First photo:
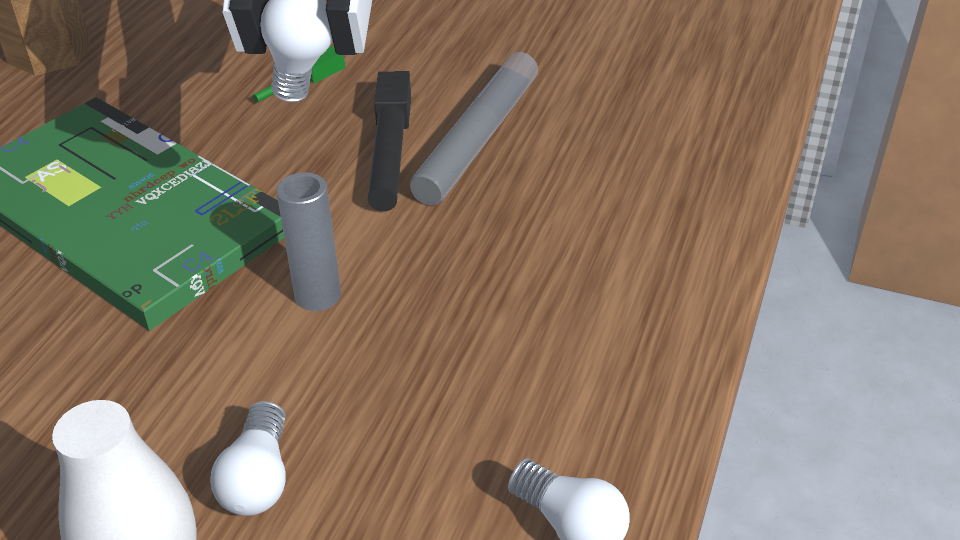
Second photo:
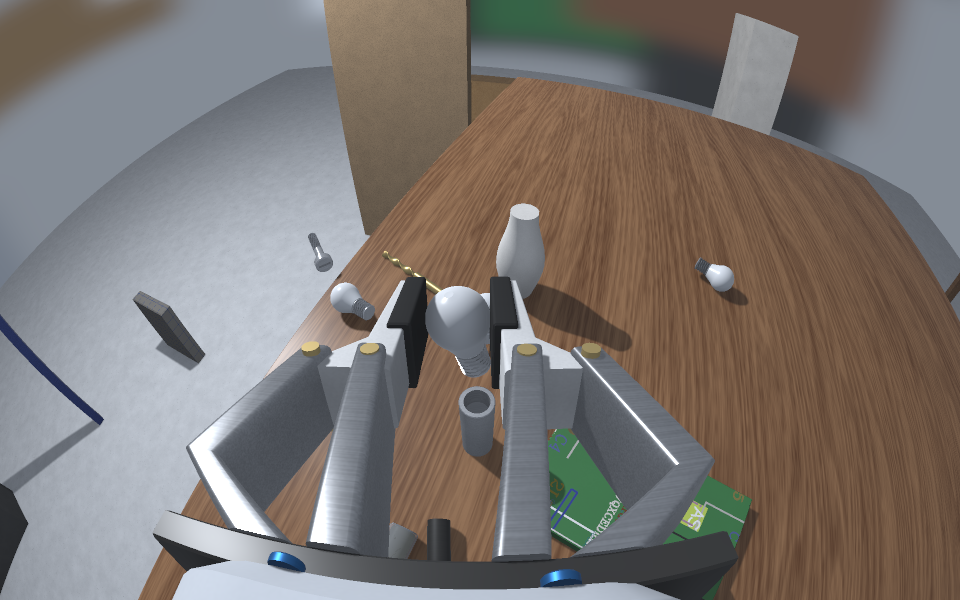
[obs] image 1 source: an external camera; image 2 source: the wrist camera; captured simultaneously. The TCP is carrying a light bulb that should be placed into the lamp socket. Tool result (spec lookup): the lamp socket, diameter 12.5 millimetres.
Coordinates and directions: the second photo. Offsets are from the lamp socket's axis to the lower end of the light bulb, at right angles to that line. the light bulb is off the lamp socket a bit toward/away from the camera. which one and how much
toward, 3.9 mm

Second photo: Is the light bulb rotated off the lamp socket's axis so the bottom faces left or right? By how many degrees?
Right, 14 degrees

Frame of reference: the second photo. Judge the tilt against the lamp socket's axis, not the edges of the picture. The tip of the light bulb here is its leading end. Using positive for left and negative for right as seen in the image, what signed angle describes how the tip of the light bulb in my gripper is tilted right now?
-14°

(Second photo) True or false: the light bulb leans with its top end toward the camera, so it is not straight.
False

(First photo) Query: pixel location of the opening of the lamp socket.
(301, 187)

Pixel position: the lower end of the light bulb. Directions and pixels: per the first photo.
(289, 90)

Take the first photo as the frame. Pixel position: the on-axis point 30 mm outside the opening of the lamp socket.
(290, 112)

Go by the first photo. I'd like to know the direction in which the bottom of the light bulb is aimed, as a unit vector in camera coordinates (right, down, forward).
[-0.22, 0.65, 0.73]

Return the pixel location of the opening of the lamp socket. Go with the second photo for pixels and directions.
(477, 401)

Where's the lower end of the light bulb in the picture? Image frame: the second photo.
(476, 365)

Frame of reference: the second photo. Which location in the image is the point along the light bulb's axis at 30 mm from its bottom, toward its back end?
(454, 309)

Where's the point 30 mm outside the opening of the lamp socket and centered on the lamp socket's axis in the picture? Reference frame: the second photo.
(476, 365)

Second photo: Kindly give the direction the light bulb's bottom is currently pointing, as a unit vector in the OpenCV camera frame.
[0.24, 0.73, 0.64]

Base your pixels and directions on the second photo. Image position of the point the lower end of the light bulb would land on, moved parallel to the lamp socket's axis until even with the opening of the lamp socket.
(477, 408)

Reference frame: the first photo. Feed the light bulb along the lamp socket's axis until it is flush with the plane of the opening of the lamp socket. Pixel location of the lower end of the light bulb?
(303, 180)

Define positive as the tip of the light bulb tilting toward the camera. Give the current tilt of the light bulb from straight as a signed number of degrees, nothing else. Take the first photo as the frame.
-9

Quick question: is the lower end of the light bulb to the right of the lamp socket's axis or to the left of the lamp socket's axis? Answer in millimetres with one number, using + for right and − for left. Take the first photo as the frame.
0.9

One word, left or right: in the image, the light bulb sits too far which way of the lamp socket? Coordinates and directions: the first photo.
right
